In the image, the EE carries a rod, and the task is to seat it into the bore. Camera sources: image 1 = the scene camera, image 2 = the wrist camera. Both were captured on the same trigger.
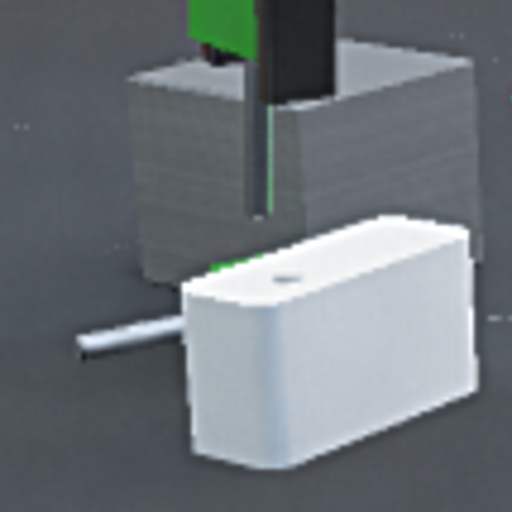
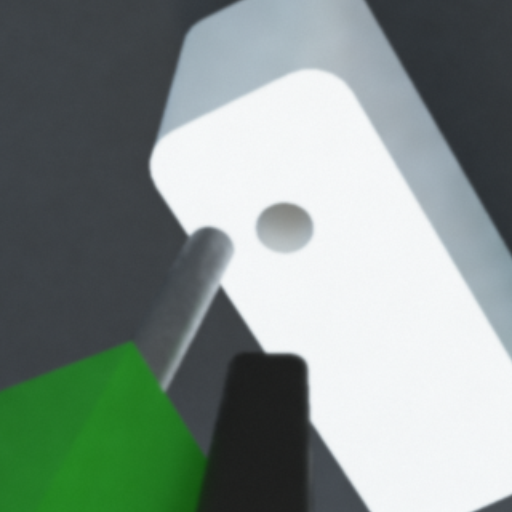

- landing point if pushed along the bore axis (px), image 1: (263, 292)

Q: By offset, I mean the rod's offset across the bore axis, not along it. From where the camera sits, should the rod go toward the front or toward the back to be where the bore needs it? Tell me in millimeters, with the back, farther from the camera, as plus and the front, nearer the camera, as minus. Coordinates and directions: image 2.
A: +4.9 mm

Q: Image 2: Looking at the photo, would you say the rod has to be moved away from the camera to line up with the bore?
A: Yes
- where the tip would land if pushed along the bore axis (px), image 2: (225, 176)
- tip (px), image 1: (258, 214)
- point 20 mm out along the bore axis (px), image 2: (272, 340)

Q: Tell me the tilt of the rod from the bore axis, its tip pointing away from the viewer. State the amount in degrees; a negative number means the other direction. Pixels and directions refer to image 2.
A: -2

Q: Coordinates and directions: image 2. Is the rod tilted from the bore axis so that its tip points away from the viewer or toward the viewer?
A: toward
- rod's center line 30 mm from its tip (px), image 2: (102, 448)
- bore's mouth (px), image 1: (286, 278)
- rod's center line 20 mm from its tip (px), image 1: (258, 101)
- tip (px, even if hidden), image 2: (212, 244)
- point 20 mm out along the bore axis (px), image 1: (278, 163)
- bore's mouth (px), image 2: (284, 228)

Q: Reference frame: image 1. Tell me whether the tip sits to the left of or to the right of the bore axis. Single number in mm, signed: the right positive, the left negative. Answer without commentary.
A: -3.9

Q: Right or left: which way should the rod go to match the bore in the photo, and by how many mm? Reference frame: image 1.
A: Right, 3.9 mm

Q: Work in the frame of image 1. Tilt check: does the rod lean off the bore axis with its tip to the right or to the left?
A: left

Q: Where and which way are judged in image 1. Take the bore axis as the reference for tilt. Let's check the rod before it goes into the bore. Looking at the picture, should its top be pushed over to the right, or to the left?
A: Left
